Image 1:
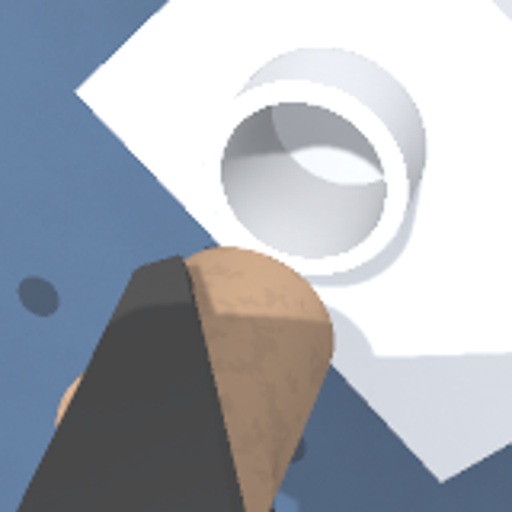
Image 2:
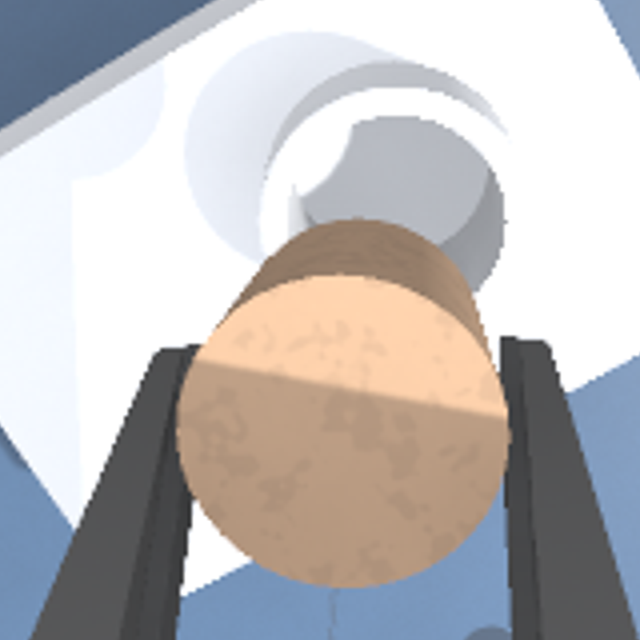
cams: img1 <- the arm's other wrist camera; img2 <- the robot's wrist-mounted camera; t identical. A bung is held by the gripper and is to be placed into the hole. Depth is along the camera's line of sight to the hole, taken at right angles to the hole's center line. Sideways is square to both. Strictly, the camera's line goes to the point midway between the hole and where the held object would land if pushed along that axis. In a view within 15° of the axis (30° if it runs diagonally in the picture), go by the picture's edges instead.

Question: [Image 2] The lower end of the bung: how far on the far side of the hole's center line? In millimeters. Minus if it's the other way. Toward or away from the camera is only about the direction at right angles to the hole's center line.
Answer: 1
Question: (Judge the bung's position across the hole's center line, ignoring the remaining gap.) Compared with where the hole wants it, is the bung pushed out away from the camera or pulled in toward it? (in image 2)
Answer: Pushed out
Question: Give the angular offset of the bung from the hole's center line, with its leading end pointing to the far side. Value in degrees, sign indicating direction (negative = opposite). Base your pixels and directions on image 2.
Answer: 4
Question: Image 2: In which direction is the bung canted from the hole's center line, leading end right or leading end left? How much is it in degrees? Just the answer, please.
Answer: Right, 3°
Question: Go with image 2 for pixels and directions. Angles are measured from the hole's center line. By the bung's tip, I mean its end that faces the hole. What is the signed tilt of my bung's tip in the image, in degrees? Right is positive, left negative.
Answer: 3°
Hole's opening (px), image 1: (302, 182)
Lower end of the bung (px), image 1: (247, 325)
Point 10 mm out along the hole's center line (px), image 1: (280, 216)
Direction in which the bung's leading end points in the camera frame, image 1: [0.41, -0.54, 0.73]
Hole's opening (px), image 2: (396, 223)
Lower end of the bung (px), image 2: (359, 337)
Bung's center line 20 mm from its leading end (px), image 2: (345, 419)
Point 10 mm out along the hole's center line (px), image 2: (398, 253)
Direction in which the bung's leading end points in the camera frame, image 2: [0.00, -0.27, 0.96]
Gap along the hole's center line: 30 mm
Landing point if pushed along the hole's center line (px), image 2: (358, 232)
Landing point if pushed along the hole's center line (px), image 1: (316, 207)
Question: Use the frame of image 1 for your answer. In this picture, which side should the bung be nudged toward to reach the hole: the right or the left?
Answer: It should be nudged toward the left.
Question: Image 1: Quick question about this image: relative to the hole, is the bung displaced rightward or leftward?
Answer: It's displaced rightward.
